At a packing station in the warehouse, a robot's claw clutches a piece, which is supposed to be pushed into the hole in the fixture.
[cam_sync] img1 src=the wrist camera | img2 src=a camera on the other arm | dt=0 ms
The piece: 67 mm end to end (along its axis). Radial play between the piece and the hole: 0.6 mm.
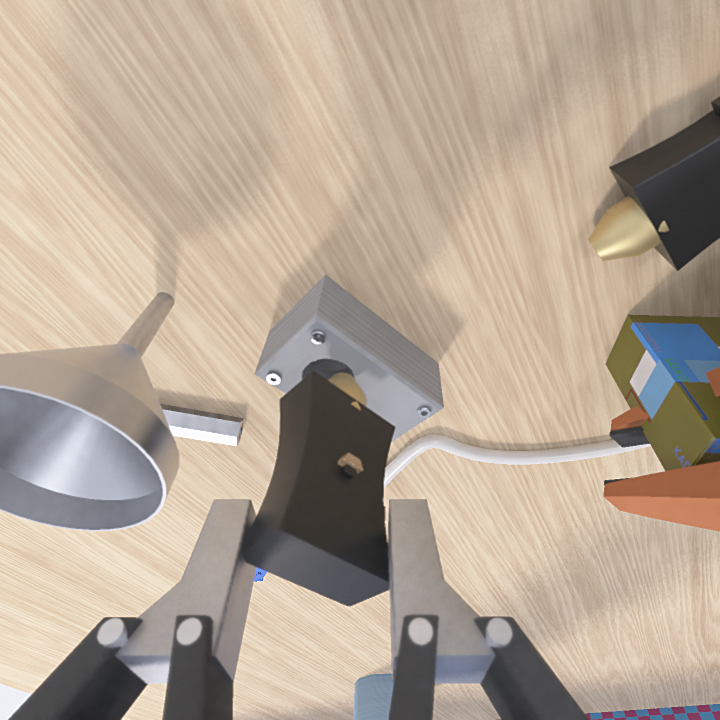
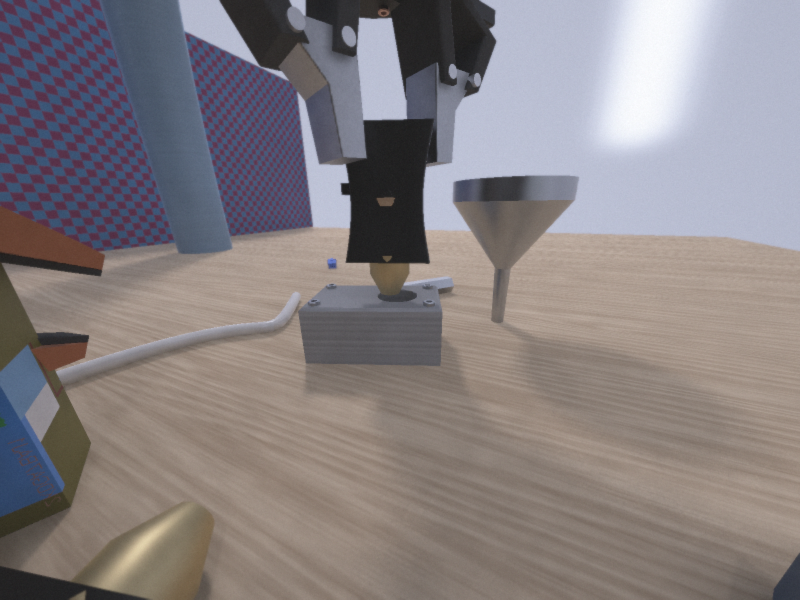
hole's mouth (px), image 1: (328, 379)
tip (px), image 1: (342, 381)
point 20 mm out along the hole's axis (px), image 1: (321, 420)
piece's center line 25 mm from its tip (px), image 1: (335, 435)
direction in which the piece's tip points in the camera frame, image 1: [0.04, -0.63, 0.78]
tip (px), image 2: (390, 292)
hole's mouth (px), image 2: (397, 295)
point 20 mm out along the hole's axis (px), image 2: (396, 254)
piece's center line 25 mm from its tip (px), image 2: (389, 237)
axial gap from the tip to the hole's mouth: 3.2 mm
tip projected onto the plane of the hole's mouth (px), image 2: (390, 298)
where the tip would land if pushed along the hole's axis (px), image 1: (343, 375)
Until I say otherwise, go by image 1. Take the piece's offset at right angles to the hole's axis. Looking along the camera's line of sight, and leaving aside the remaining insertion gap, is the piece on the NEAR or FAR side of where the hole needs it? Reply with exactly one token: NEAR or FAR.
NEAR
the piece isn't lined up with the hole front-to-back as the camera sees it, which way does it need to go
back, away from the camera
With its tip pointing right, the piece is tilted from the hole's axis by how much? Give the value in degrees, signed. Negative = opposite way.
0
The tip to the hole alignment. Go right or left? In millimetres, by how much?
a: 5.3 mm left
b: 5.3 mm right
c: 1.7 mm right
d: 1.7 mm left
a
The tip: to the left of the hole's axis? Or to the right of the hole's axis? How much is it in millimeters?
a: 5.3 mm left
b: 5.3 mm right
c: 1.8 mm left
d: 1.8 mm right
b
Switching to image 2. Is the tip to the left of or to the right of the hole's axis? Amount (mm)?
3.4 mm left
